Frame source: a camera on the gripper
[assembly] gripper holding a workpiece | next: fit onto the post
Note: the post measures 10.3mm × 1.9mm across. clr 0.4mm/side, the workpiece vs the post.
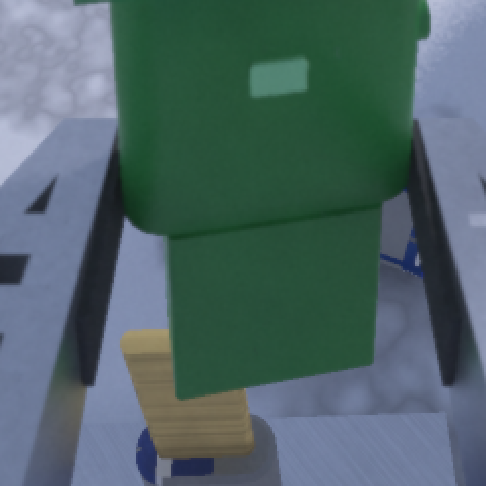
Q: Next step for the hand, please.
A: Tilt the workpiece's upper end 7° left and 14° towards the camera, pivoting on its bottom. Turn it 11° clockwise, as seen from its upper end. Move the workpiece 7.5 mm left and 4.0 mm away from the camera. Then guide it straight on.
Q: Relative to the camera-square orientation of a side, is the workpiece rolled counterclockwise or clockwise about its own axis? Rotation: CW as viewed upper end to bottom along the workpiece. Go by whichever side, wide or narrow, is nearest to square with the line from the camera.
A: Counterclockwise
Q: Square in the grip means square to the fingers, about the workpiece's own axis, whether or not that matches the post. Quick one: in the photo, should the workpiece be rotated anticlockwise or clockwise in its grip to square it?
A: It should be rotated clockwise in its grip.
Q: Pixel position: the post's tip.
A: (178, 340)
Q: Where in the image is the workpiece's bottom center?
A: (268, 340)
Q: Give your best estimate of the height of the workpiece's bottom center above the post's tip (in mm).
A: 4.2 mm
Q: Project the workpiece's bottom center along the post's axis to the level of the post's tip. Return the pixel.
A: (271, 363)
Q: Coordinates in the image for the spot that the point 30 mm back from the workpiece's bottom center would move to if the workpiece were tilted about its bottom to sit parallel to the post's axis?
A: (240, 126)
